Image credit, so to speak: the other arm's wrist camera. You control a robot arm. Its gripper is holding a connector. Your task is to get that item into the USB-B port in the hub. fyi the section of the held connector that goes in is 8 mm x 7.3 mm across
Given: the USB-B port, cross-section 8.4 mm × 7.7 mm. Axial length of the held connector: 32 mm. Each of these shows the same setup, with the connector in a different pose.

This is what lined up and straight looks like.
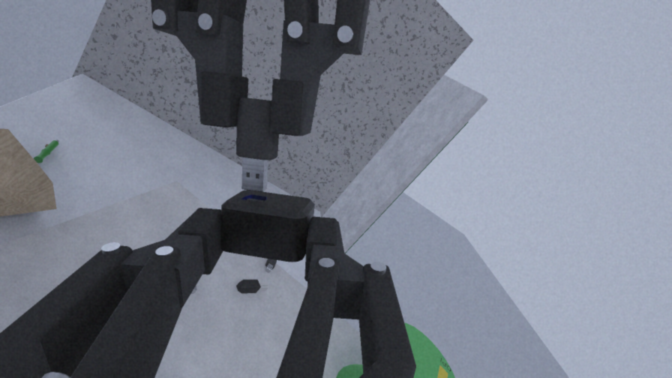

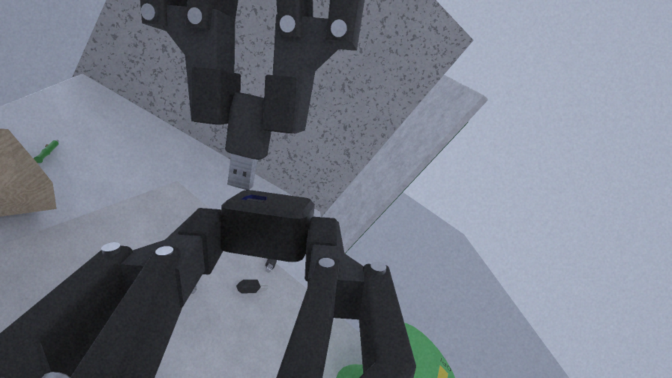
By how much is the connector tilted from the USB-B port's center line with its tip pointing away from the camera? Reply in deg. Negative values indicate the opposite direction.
4

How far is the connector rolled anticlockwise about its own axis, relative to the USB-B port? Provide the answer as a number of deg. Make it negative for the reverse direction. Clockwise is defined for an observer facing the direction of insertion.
0

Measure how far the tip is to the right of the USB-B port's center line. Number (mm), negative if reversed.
-5

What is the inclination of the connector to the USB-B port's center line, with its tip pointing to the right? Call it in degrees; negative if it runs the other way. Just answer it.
-6

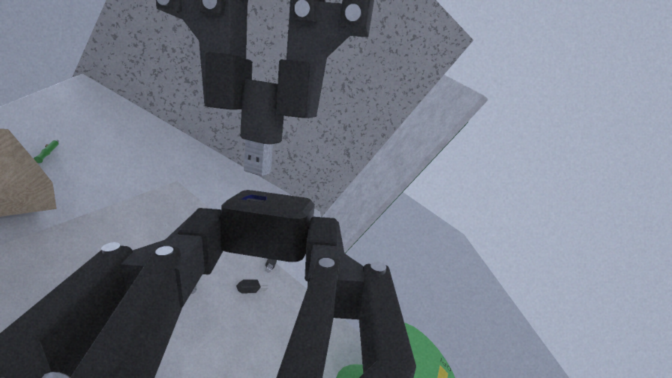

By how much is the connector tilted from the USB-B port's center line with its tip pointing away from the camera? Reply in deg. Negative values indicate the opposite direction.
3

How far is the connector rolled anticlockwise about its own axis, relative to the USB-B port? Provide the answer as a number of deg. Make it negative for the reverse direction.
-17

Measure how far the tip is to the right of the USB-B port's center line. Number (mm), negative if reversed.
1

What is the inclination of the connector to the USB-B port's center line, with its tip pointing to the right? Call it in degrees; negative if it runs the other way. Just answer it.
-1

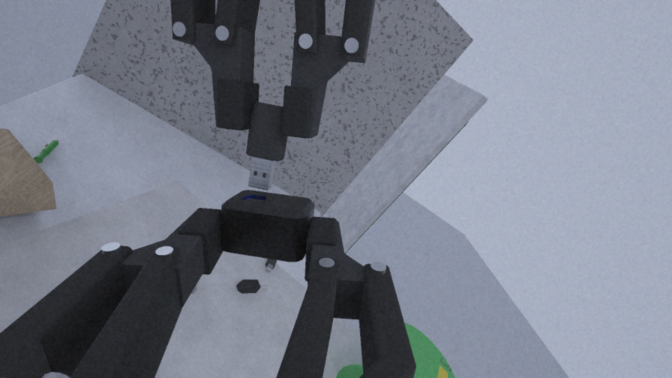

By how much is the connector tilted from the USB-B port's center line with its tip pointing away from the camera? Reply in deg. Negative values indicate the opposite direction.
-1

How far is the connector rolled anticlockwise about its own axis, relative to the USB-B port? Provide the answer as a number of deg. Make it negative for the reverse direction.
1

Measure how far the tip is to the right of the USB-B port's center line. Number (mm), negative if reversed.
2

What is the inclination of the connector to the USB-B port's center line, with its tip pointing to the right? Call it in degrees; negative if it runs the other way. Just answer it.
-5

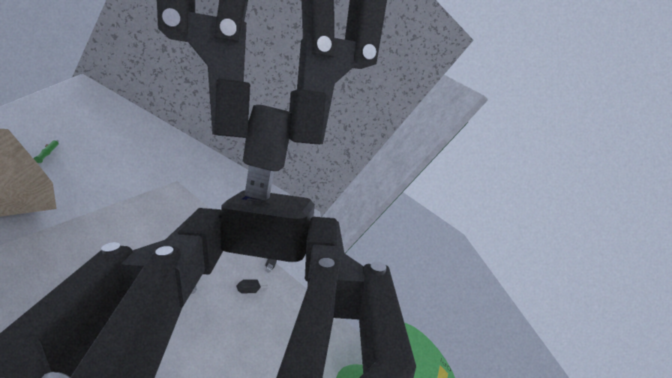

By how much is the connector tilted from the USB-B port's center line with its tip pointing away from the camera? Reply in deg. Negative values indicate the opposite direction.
5

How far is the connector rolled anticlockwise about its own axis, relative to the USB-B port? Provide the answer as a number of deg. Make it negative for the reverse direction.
0

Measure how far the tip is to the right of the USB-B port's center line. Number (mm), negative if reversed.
1

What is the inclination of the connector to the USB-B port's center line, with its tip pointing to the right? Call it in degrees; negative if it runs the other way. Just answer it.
-6

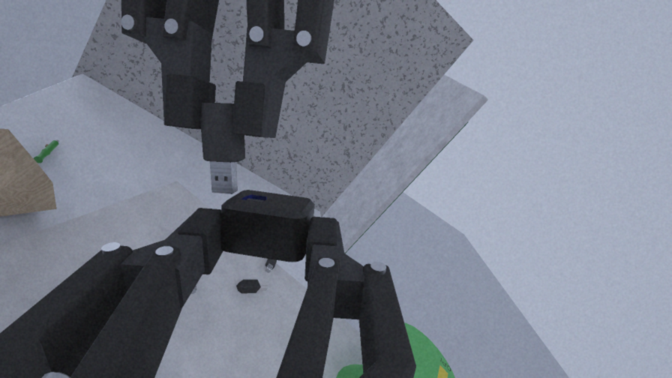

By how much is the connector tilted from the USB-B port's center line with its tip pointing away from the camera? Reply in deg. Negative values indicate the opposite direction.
-1

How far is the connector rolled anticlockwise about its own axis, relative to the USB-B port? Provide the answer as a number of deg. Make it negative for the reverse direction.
0

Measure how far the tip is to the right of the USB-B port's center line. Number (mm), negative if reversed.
-10

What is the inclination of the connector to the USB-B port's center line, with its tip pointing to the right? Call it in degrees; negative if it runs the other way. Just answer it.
4

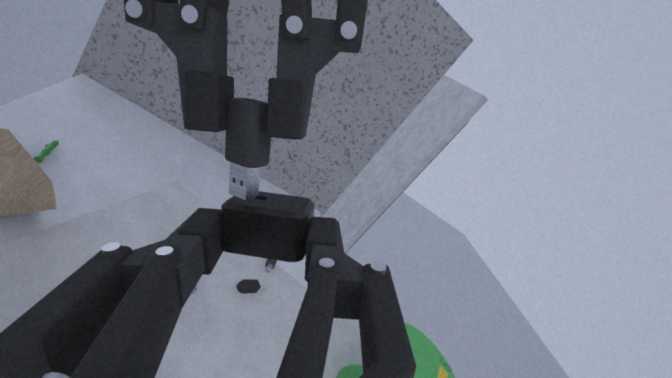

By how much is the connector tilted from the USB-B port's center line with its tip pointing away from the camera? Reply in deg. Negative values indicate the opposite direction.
5

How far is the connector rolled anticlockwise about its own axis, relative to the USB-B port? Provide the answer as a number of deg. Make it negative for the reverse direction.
-23

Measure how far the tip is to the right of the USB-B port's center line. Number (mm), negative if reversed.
-4

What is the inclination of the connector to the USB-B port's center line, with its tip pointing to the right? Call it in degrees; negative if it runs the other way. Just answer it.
-1

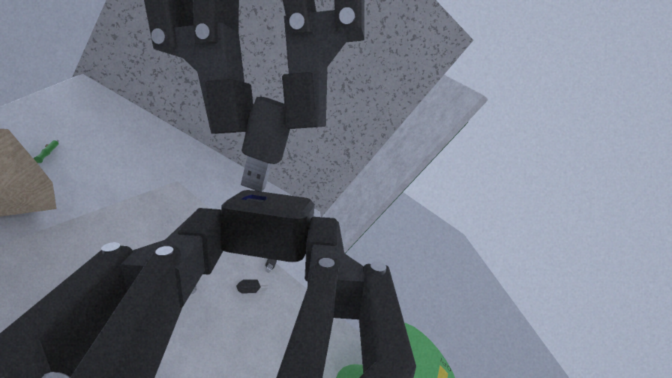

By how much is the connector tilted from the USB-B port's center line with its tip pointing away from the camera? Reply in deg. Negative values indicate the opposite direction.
8

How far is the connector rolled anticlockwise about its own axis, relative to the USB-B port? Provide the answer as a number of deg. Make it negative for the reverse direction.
0

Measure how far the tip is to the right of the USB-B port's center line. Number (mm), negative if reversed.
-1

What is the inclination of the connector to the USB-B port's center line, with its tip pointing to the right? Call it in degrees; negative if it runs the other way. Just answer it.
-11
